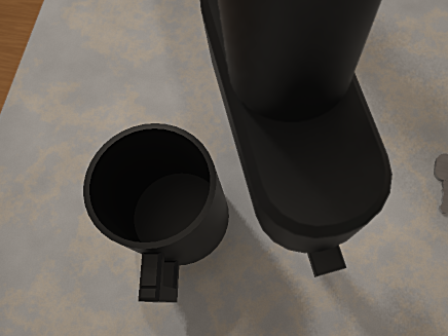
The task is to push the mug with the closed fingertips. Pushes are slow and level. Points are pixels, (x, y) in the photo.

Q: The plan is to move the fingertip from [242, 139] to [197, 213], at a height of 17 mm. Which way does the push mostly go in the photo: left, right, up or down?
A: down

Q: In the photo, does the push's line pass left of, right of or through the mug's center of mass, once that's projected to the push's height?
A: Right of it

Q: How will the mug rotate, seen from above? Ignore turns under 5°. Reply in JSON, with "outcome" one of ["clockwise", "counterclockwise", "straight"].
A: {"outcome": "clockwise"}
